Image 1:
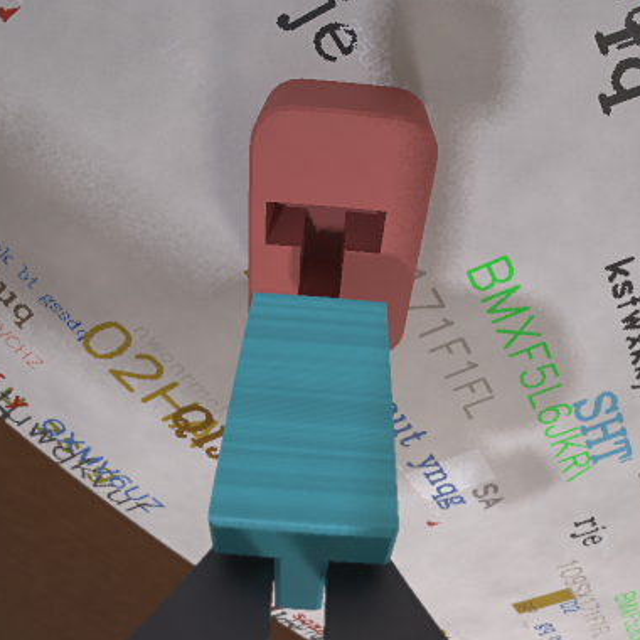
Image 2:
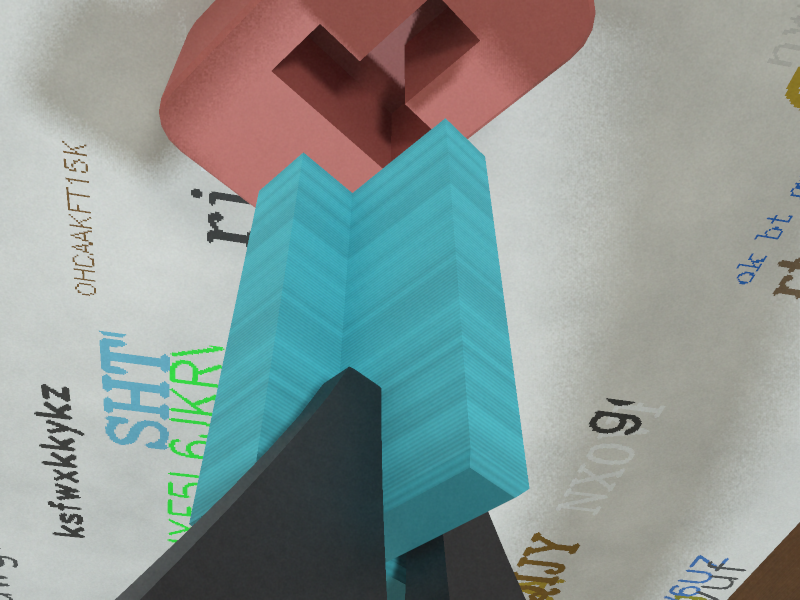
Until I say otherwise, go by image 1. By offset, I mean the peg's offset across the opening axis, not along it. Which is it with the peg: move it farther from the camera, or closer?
Move it closer to the camera, 0.9 mm.
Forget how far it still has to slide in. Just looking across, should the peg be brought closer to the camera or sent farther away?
closer
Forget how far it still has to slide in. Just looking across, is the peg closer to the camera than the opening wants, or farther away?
farther away
